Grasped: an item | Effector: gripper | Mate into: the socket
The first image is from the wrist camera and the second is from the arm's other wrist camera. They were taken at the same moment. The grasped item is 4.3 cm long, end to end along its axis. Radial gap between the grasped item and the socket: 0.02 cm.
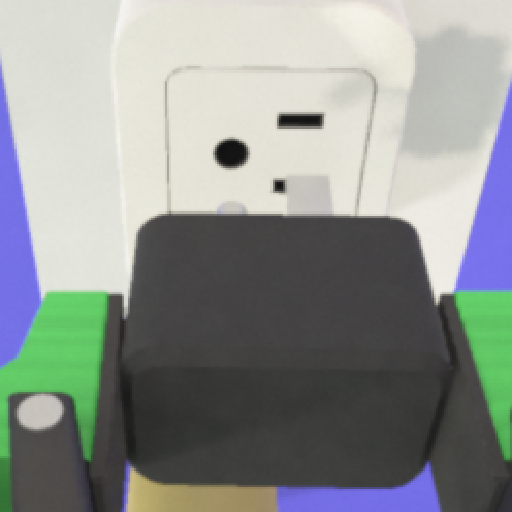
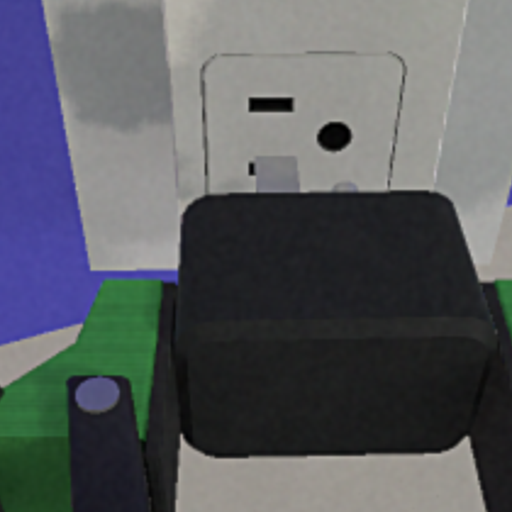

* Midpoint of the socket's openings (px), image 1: (266, 154)
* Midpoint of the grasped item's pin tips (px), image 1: (269, 212)
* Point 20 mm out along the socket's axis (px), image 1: (270, 228)
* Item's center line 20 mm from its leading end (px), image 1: (274, 300)
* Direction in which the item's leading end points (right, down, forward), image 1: [0.03, -0.71, 0.71]
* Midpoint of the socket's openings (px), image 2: (300, 137)
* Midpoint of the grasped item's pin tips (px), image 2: (306, 192)
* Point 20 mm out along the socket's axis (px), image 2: (309, 207)
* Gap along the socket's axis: 16.0 mm
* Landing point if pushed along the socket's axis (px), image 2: (300, 137)
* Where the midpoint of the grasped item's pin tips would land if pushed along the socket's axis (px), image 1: (266, 154)

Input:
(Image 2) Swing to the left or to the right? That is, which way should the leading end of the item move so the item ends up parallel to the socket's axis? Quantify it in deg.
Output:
0 deg

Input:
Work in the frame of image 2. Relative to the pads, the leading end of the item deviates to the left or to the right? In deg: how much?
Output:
1 deg left

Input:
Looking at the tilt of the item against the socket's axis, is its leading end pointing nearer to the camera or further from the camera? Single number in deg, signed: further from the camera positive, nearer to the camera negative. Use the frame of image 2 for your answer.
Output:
0
